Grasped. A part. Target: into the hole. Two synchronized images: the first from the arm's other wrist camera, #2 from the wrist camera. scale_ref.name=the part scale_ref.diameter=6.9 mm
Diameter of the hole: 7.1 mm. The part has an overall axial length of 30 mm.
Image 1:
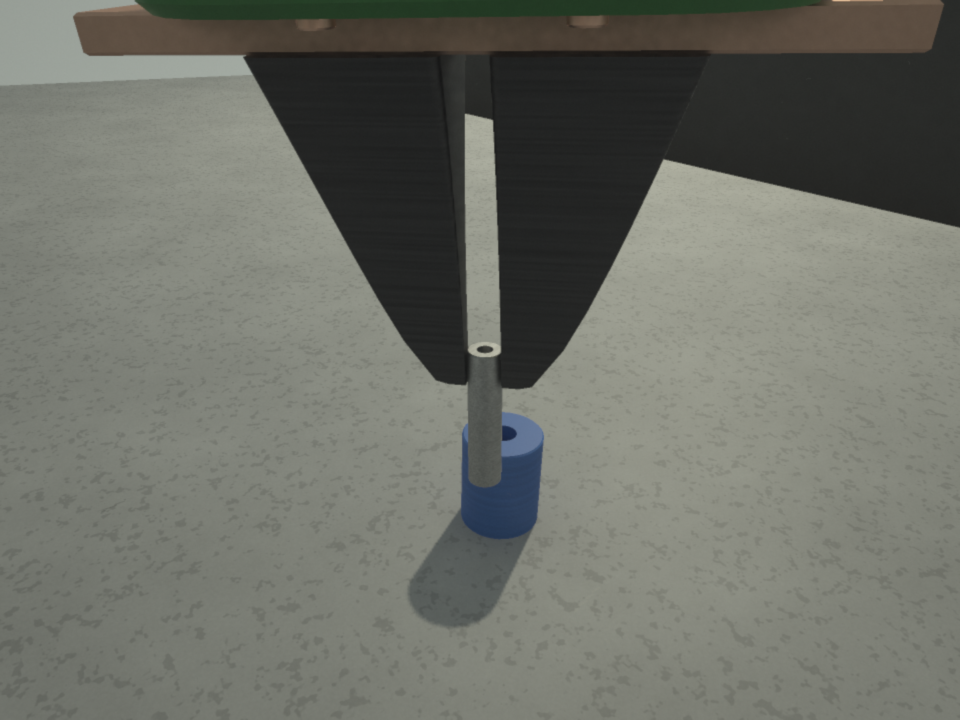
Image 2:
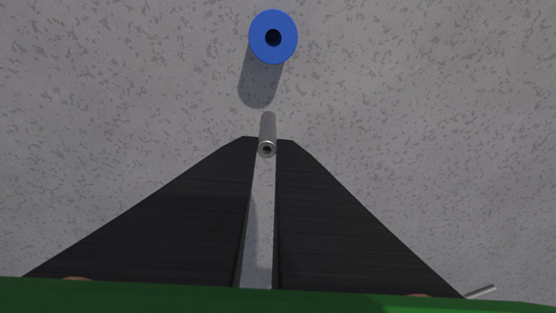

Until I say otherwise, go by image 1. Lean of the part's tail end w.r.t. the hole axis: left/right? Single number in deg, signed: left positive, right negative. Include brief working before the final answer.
Leading end at (484, 477)
20 mm back along its center line: (485, 394)
If it were straight, that would be at (487, 395)
The difference has a component of 2.7 px left
At about 5.09 px/mm, that's 2.7 / 5.09 = 0.5 mm
Its tail end leans asin(0.5 / 20) = 1° that way, so its leading end points right
Answer: 1
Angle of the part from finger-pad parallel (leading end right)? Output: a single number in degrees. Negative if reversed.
-1
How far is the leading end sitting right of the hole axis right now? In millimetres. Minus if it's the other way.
-3.8
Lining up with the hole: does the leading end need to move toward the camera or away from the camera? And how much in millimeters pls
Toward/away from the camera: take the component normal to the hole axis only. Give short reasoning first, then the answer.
Leading end at (484, 477), hole at (503, 433)
Gap along the axis ≈ 9.9 mm
Pushed straight in, it lands at (483, 513)
Its miss has a component of 81.0 px toward the camera
Scale that way ≈ 2.56 px/mm
Offset = 81.0 / 2.56 = 31.6 mm
Answer: away, 31.6 mm
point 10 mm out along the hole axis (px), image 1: (504, 399)
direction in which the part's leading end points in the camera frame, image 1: [0.00, 0.89, 0.46]
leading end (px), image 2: (268, 118)
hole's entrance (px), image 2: (273, 38)
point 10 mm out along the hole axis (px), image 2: (273, 40)
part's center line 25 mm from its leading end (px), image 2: (267, 143)
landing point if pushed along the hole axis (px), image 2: (268, 110)
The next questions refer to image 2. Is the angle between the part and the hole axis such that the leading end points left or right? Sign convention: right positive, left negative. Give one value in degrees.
2
